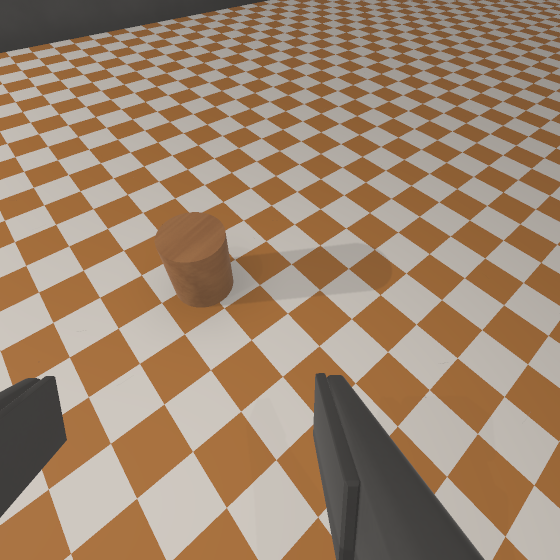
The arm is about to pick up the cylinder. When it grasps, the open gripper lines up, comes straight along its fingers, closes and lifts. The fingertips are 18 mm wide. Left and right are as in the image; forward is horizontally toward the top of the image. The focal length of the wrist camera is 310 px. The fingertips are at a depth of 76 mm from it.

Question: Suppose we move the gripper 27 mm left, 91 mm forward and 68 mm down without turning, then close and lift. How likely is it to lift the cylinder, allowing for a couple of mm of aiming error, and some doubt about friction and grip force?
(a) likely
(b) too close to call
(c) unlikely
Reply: c

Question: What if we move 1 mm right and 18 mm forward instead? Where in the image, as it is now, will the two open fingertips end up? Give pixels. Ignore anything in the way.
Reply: (94, 339) and (314, 337)
